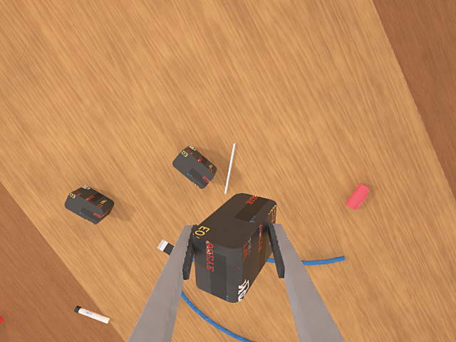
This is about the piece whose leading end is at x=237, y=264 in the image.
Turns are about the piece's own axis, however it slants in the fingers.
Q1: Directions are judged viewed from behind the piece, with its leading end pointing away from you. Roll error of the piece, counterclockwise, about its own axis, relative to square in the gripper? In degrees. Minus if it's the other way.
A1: -29.0

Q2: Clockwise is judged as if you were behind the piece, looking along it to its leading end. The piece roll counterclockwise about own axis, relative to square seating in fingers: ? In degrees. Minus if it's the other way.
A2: -29.0

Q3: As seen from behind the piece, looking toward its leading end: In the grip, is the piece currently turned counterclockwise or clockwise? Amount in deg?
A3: clockwise, 29.0°
